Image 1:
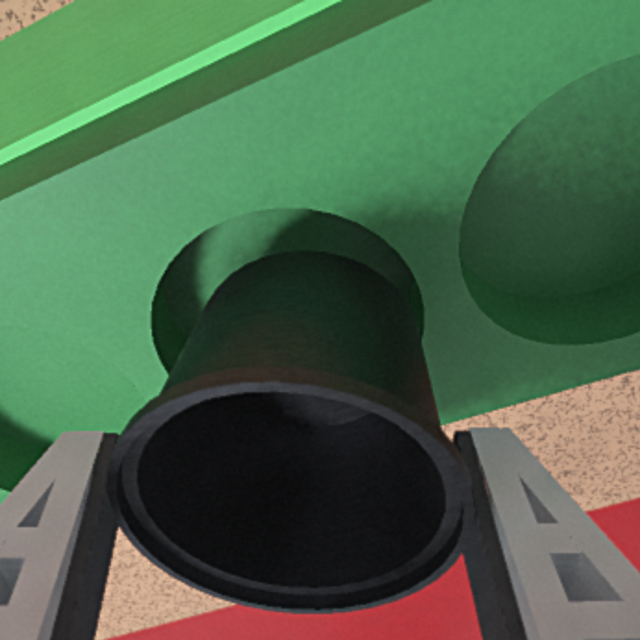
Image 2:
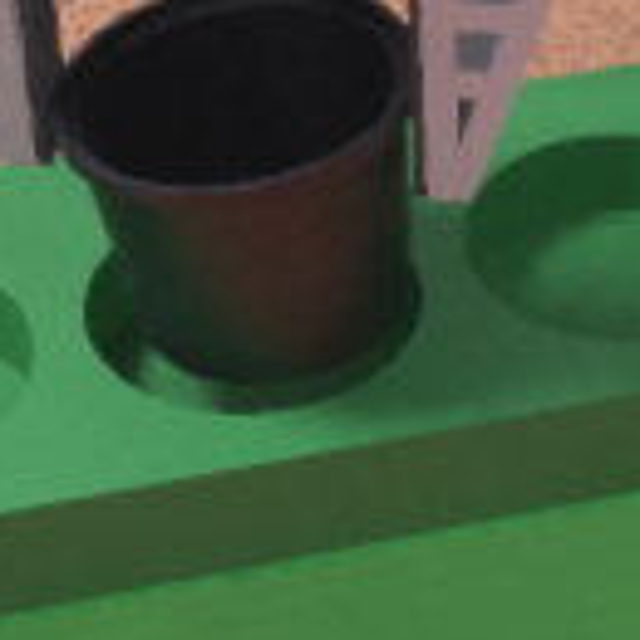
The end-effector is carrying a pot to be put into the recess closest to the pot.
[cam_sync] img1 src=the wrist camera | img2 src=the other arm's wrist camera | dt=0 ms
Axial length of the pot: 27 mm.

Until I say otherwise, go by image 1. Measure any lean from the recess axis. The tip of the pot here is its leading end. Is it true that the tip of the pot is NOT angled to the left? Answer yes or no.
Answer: yes
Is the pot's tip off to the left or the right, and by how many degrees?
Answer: The right, 6.2°
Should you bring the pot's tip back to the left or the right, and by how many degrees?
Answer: The left, 6.2°
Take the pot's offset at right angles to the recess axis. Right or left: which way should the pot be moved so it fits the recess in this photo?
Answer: left
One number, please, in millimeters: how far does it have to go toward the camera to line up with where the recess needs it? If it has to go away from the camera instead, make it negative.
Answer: +1 mm
